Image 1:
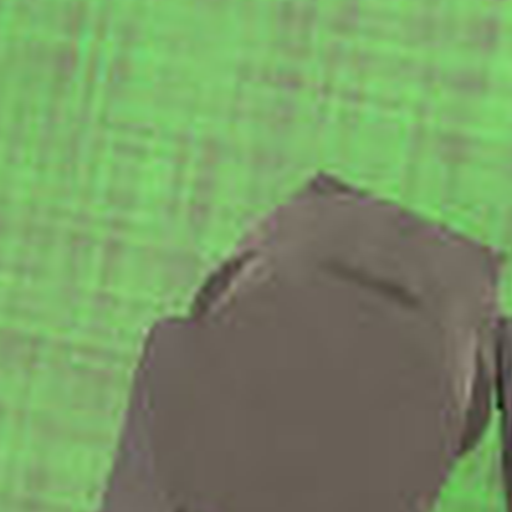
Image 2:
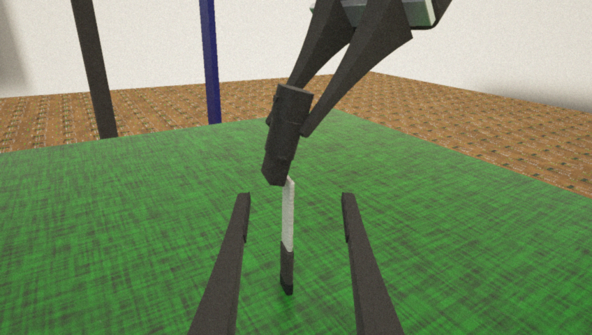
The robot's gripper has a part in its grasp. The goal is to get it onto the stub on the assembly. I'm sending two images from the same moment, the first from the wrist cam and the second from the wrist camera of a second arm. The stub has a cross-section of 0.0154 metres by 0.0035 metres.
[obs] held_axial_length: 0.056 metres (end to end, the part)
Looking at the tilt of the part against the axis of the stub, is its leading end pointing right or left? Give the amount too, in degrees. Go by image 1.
right, 5 degrees
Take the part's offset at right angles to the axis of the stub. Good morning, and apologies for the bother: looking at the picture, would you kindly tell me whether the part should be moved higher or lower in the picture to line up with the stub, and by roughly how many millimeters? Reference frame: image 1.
Lower, by 10.7 mm
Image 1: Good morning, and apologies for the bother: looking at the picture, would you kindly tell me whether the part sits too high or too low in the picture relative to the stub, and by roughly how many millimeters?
Too high, by 10.7 mm
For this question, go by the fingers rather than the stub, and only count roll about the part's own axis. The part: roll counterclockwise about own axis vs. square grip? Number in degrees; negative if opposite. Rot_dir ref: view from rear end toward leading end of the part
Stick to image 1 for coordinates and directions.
-23
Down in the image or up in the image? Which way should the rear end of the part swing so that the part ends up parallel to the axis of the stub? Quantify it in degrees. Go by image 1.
up, 14 degrees
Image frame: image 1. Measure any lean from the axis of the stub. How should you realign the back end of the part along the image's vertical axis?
Tilt it up
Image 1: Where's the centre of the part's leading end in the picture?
(392,252)
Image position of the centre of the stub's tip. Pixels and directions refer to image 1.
(363,353)
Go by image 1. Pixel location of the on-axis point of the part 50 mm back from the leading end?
(318,408)
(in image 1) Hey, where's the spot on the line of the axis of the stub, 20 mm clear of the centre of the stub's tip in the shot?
(354,365)
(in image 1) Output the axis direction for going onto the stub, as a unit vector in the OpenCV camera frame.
[0.05, 0.04, 1.00]
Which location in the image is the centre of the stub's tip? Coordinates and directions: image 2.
(288,177)
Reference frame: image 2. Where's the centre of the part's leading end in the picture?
(272,178)
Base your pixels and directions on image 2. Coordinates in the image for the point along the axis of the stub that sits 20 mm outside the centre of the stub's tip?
(288,148)
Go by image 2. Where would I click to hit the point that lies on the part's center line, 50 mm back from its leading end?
(293,99)
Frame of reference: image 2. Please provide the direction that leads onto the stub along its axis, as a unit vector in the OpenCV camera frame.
[-0.03, 0.92, 0.40]
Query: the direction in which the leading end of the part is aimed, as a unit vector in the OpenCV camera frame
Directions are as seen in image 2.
[-0.26, 0.92, 0.29]
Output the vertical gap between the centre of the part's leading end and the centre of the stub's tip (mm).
1.5 mm
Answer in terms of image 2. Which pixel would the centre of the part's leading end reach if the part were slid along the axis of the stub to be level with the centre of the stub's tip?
(272,181)
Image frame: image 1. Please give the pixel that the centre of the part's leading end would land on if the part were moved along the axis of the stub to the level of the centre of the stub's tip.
(393,252)
